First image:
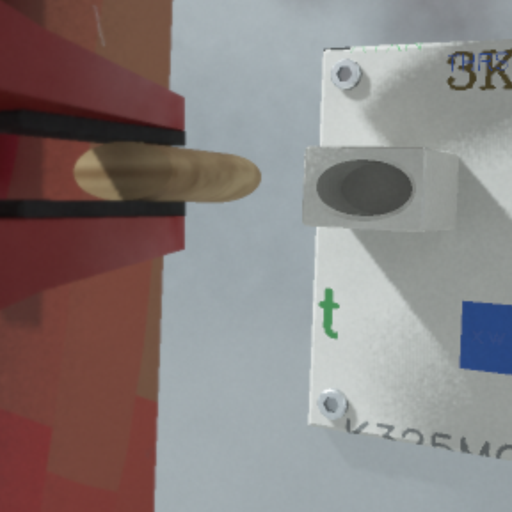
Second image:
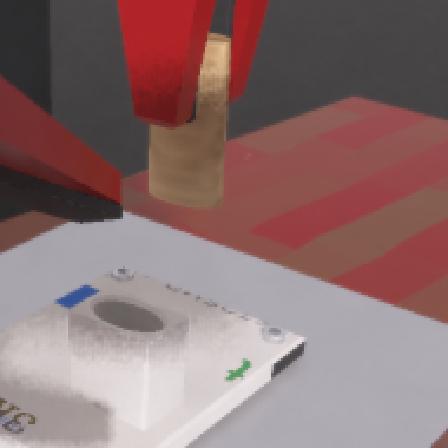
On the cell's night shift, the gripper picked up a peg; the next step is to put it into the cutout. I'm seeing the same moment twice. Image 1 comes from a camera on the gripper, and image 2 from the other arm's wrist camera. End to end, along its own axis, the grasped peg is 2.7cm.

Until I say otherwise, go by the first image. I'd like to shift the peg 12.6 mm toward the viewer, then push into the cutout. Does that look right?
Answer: Not yet. Roll the peg 2 deg clockwise, as seen from its rear end. Then make that move, and guide it straight in.

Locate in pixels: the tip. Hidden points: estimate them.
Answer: (216, 177)

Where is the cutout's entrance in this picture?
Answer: (361, 187)

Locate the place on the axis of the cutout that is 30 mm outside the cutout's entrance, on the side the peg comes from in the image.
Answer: (290, 183)

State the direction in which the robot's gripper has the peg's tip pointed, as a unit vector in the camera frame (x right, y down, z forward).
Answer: [0.51, 0.01, 0.86]

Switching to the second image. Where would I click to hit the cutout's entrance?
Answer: (128, 313)

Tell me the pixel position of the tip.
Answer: (184, 197)

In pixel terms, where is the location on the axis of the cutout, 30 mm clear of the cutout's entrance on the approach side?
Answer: (132, 173)

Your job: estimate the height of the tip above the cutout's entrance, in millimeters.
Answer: 29.0

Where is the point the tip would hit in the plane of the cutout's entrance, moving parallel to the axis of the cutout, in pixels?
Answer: (175, 335)

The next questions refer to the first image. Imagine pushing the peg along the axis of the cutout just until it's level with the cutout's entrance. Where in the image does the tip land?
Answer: (292, 182)
